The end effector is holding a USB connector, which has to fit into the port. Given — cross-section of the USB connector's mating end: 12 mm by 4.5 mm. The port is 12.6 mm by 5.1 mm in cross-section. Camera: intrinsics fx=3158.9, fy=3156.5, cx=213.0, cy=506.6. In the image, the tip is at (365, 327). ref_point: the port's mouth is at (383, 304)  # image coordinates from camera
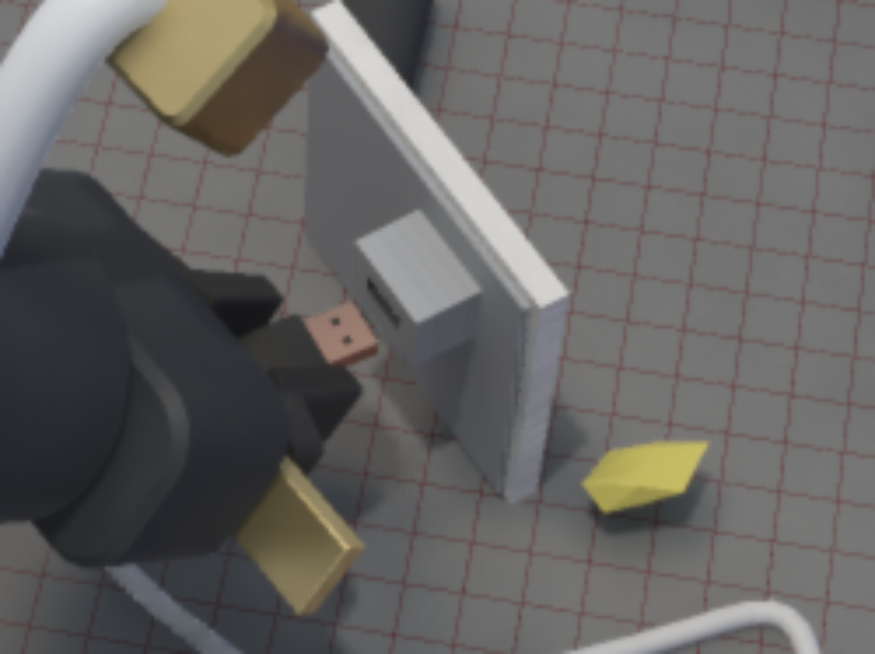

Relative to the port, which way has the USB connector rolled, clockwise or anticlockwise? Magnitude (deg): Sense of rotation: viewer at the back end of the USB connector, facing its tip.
Can't tell exactly from this view: probably between 13 degrees clockwise and 16 degrees anticlockwise. A closer look or another angle would help.

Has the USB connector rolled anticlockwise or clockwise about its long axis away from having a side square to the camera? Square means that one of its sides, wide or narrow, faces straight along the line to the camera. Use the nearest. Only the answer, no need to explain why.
anticlockwise

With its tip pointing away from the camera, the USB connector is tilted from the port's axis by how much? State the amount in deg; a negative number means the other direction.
-3

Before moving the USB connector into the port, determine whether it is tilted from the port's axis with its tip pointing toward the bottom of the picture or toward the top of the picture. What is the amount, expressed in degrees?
4 degrees down

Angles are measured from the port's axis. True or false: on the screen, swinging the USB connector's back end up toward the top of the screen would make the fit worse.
True

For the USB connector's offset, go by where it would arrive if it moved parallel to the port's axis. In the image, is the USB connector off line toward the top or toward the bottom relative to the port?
Toward the bottom

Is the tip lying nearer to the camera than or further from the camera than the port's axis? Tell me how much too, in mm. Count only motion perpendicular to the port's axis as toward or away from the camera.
Hard to tell from this view: probably between 7 mm nearer and 3 mm further. I'd look again from closer, or from another side.
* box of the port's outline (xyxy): [367, 276, 400, 332]
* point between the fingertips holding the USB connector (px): (292, 358)
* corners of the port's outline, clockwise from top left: (368, 276), (400, 318), (399, 332), (367, 290)
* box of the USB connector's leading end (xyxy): [352, 299, 379, 354]
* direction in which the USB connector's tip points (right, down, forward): [0.90, -0.38, 0.21]
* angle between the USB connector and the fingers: 42 degrees
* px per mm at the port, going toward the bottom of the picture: 4.8
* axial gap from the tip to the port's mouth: 6 mm
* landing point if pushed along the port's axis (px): (391, 314)
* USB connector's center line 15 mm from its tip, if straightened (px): (304, 357)
